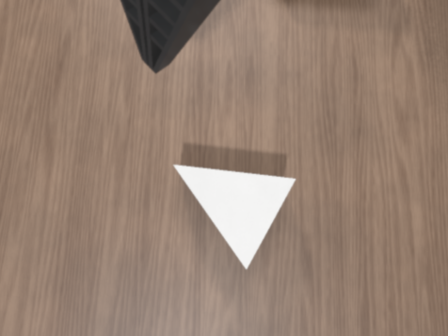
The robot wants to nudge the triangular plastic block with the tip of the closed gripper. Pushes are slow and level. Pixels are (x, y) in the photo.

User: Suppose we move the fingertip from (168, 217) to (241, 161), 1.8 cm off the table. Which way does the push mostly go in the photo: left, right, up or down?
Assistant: right

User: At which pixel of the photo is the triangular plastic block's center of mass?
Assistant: (235, 203)

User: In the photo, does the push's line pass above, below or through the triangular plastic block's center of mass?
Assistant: Above it

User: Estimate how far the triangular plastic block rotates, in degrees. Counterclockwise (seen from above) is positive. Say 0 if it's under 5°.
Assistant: -64
